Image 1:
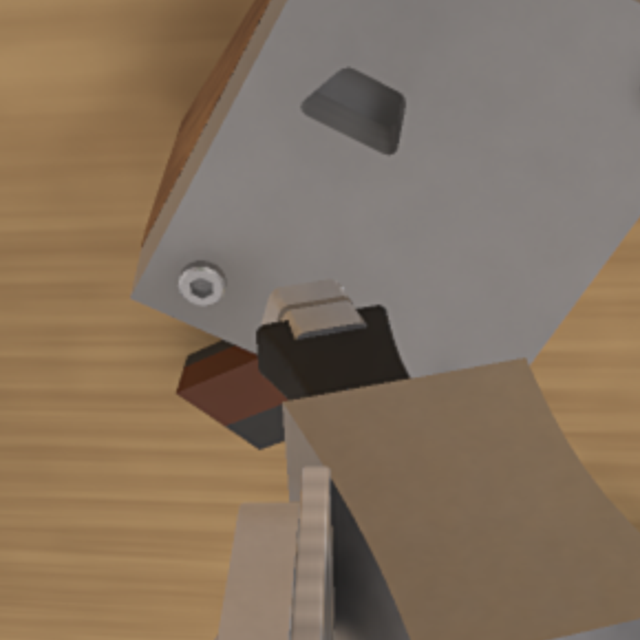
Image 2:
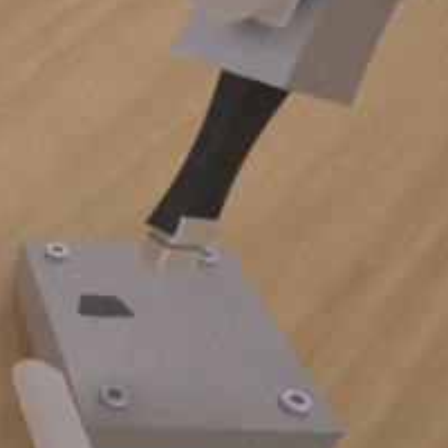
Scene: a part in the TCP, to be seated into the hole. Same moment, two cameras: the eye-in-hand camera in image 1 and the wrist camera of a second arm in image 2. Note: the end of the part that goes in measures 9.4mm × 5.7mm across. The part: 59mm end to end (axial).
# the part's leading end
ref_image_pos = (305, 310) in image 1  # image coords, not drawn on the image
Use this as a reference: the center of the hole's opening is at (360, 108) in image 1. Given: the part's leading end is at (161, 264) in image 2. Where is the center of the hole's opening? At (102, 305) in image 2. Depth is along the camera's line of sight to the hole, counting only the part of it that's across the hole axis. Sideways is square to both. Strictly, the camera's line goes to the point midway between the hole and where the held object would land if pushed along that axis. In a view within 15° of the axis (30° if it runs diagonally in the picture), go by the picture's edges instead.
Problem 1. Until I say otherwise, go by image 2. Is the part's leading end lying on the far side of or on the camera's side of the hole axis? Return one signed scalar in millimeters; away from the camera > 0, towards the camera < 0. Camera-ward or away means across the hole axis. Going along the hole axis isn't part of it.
-9.9
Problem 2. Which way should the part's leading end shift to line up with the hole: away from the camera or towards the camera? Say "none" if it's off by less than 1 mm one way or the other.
away
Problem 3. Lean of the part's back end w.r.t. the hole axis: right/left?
right
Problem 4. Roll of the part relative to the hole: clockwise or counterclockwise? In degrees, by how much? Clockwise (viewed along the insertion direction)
29° counterclockwise
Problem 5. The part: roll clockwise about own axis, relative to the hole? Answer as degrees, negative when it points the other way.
-29
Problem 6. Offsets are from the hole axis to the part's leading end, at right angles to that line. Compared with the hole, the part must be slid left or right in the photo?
Left
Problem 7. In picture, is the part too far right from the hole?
Yes
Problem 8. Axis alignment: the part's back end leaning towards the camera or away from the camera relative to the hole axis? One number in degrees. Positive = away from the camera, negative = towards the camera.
18
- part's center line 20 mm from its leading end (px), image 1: (373, 425)
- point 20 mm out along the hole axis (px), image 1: (356, 220)
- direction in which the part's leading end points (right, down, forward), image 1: [-0.34, -0.54, 0.77]
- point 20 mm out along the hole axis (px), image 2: (137, 209)
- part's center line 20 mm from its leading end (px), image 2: (226, 138)
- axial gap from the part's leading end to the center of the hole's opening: 17.5 mm
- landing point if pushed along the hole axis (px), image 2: (126, 348)
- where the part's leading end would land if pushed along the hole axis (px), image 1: (313, 209)
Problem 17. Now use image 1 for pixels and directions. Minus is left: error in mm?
-3.9 mm
